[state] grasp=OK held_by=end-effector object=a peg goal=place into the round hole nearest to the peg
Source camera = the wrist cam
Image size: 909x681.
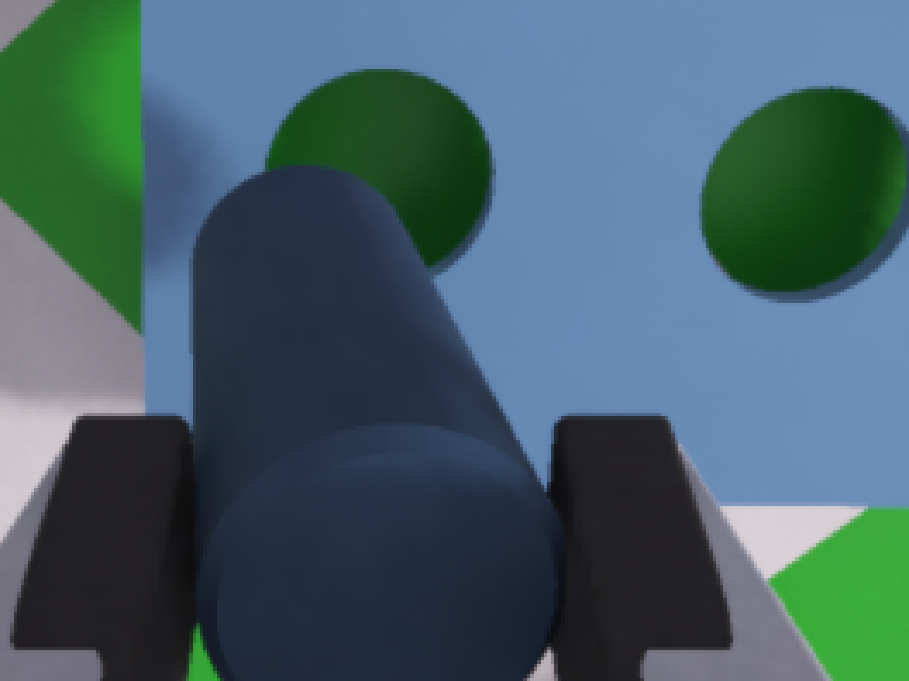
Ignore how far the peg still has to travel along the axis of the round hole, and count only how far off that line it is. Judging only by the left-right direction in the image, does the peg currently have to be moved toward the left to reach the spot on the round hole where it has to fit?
No
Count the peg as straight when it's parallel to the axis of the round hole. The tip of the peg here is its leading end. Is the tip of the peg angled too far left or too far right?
Too far left
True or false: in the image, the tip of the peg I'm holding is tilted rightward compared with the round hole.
False
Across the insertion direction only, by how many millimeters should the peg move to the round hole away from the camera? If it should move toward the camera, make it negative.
-3 mm
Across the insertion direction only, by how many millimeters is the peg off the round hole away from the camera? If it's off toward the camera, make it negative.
+3 mm
